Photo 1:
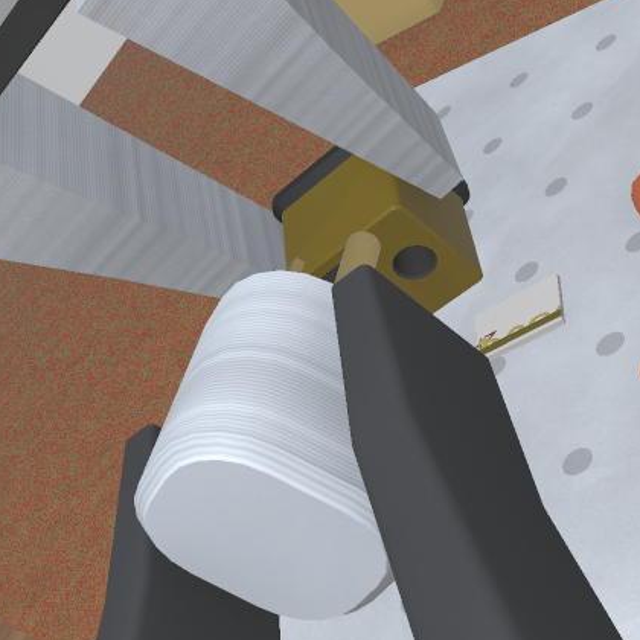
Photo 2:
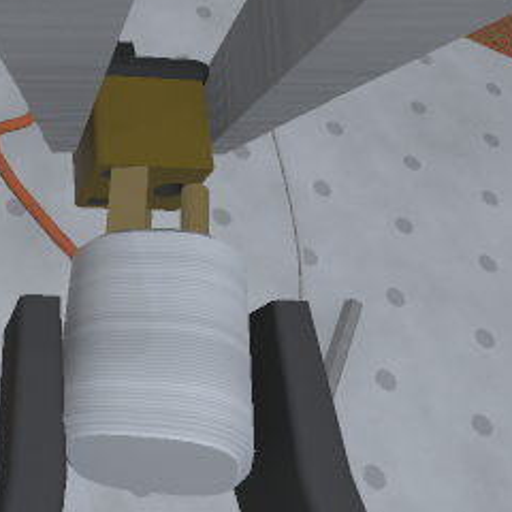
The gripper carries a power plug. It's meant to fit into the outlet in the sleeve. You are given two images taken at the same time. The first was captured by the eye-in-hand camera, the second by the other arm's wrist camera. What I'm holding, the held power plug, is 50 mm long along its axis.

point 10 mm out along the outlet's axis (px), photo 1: (392, 329)
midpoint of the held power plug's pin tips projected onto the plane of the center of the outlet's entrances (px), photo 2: (158, 166)

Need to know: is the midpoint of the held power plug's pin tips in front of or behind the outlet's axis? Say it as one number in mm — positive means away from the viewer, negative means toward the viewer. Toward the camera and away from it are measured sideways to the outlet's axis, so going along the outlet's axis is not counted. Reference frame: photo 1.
-8

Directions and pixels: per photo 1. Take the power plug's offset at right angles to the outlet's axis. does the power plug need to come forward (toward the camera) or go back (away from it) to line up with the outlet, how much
back, 8 mm

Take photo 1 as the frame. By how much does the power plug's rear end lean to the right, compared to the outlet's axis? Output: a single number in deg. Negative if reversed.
-15.5

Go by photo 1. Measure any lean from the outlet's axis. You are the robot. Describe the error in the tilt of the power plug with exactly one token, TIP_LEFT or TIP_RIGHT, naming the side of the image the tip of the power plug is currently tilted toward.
TIP_RIGHT
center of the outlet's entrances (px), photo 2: (141, 189)

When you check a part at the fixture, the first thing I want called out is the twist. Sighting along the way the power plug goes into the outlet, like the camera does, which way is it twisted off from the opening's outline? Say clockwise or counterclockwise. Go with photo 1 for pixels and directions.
counterclockwise

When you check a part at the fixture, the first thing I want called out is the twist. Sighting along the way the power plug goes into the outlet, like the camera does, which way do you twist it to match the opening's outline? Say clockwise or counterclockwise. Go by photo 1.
clockwise
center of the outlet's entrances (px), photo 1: (384, 284)
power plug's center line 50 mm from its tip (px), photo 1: (262, 543)
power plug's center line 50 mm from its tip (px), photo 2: (150, 467)
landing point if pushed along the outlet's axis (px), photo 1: (342, 248)
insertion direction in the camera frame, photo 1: [0.02, -0.65, 0.76]
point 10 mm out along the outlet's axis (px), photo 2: (145, 236)
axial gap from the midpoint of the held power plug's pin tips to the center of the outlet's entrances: 5 mm
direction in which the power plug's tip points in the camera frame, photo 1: [0.29, -0.63, 0.72]
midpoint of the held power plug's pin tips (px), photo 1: (345, 269)
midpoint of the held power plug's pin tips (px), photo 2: (161, 190)
